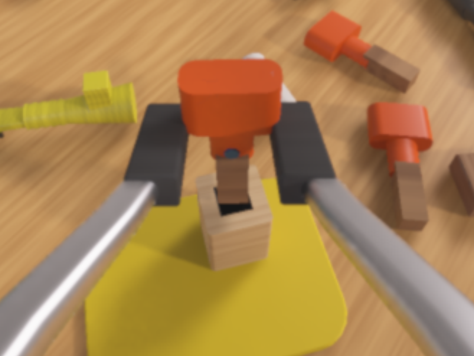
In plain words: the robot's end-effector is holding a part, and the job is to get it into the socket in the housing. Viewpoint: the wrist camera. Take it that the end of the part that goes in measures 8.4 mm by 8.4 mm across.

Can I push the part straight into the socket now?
Not yet. Tilt the part's top 2.4° nearer to the camera, pivoting on its bottom. Twist it 13.4° anticlockwise, as seen from its top. Then slide it straight in.
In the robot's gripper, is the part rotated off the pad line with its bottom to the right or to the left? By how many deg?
Right, 0.6°
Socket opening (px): (232, 198)
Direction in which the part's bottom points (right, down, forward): [0.03, 0.67, 0.74]
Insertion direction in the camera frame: [0.02, 0.64, 0.77]
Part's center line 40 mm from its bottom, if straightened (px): (232, 104)
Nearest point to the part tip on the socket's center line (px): (232, 190)
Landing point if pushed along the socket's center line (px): (232, 198)
